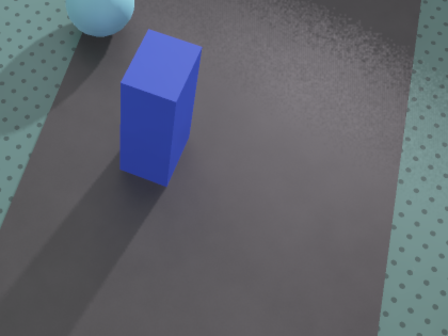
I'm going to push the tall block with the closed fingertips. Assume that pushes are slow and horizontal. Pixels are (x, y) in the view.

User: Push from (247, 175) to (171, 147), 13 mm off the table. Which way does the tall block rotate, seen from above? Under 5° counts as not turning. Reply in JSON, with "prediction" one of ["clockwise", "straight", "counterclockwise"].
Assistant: {"prediction": "straight"}
